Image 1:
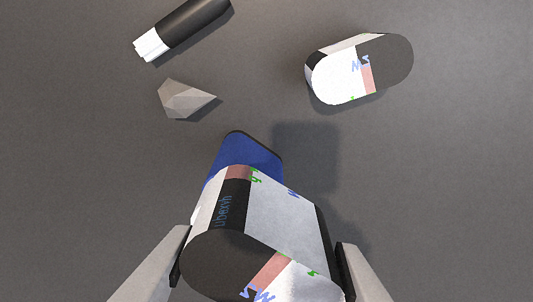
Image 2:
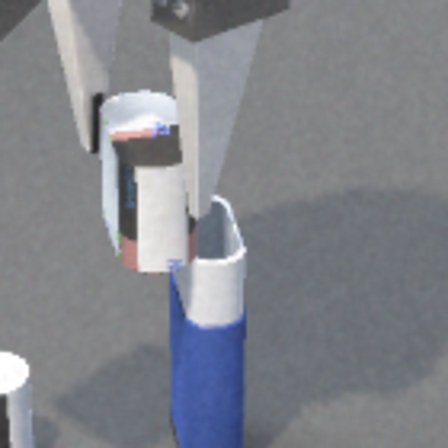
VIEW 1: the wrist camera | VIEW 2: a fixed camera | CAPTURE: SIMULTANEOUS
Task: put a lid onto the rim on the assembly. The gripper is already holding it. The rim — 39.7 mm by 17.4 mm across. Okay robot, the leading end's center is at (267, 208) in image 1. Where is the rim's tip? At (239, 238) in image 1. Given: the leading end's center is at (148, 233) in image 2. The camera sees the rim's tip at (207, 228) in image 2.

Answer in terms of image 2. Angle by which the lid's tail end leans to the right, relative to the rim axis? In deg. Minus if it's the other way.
0
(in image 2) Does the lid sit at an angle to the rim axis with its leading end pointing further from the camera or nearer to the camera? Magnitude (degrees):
0°
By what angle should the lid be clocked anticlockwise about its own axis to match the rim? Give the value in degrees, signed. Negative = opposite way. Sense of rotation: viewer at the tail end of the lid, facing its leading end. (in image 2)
-3
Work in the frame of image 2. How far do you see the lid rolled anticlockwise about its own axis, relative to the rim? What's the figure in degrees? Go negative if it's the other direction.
+3
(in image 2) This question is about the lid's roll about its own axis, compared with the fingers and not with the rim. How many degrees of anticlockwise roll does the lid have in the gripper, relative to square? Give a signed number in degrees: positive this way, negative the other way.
-28
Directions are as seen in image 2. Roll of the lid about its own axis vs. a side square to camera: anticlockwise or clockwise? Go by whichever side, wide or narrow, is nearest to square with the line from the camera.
Anticlockwise
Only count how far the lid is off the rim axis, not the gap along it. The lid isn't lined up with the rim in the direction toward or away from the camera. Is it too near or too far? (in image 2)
Too near
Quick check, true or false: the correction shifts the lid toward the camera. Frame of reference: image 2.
False
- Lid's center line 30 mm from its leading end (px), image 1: (265, 274)
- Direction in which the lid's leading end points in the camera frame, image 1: [0.03, -0.38, 0.93]
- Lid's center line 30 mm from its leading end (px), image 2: (147, 141)
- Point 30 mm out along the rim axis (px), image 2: (208, 137)
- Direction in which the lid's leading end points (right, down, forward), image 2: [0.05, 0.76, 0.65]
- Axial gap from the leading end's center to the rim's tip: 0 mm
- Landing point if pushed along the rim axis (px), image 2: (148, 233)
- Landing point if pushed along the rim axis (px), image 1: (267, 208)
